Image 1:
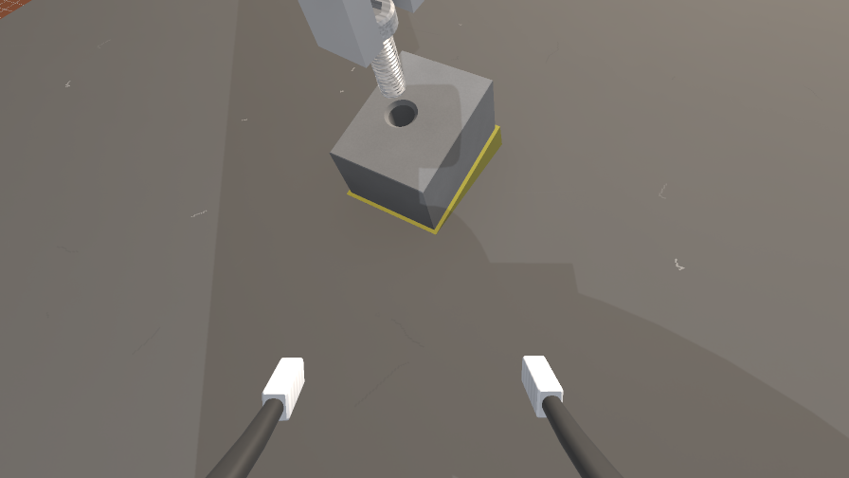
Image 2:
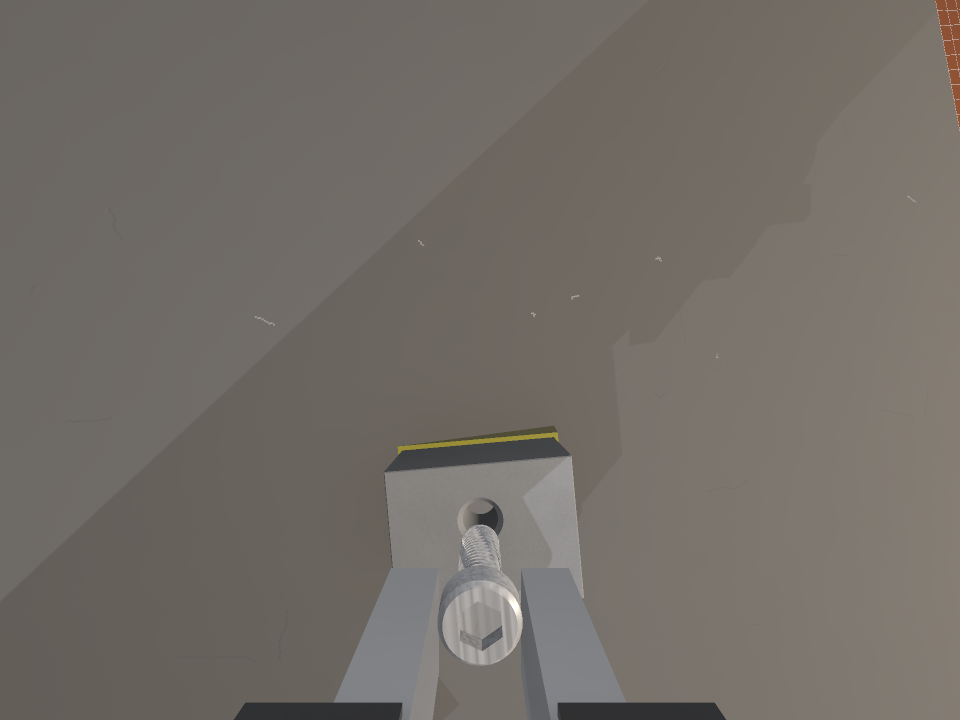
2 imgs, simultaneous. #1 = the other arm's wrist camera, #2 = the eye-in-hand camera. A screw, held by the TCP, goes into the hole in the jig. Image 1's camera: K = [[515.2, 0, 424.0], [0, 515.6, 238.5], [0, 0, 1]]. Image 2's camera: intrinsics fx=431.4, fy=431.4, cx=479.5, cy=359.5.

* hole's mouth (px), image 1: [400, 113]
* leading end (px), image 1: [393, 88]
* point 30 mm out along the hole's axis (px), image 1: [387, 68]
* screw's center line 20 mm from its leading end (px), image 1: [383, 54]
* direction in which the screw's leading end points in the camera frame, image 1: [0.15, 0.41, 0.90]
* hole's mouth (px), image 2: [480, 520]
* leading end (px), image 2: [480, 542]
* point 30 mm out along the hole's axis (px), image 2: [480, 559]
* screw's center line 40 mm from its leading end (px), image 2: [480, 618]
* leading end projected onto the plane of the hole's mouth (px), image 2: [480, 521]
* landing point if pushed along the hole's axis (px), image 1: [401, 113]
